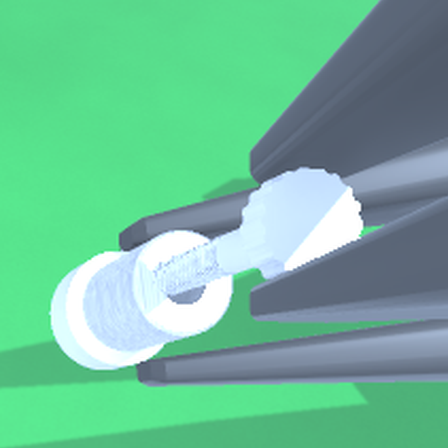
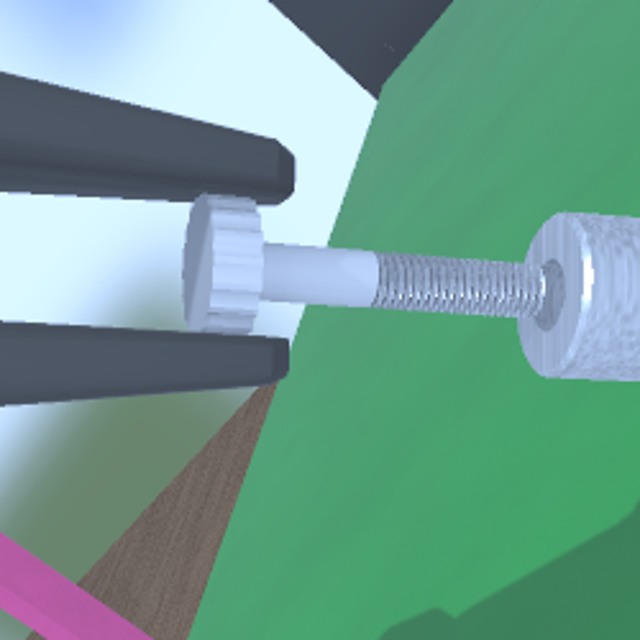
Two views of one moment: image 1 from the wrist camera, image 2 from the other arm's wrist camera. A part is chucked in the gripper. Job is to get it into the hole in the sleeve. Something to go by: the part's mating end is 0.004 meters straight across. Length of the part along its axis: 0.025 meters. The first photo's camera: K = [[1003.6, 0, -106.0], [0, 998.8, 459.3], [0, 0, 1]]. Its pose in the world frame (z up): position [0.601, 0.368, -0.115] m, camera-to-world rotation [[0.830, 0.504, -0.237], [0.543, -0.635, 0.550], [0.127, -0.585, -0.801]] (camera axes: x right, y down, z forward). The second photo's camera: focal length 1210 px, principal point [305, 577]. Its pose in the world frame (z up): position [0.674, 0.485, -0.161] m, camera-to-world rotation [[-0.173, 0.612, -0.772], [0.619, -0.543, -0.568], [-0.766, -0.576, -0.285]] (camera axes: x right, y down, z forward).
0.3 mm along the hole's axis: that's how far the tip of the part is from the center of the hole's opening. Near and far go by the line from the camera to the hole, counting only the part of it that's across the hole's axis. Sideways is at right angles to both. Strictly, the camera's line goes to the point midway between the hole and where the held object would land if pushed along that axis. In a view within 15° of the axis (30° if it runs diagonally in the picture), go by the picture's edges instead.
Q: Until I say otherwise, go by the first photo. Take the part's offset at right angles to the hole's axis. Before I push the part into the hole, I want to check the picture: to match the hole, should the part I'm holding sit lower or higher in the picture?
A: lower
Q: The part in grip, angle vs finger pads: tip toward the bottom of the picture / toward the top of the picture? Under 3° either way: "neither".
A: neither
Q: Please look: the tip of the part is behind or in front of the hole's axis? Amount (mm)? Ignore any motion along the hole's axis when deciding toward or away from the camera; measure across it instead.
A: 1.7 mm in front
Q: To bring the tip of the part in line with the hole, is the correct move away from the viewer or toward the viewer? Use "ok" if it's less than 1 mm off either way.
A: away
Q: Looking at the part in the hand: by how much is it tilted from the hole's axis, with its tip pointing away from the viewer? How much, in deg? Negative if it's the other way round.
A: -3
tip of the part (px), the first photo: [168, 277]
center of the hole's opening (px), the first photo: [184, 282]
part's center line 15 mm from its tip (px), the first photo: [245, 248]
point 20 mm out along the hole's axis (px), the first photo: [282, 242]
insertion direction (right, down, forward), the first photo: [-0.15, 0.00, 0.99]
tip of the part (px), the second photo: [533, 291]
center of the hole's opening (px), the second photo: [548, 295]
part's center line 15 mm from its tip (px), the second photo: [340, 277]
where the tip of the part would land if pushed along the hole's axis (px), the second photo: [537, 291]
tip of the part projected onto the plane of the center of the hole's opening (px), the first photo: [167, 278]
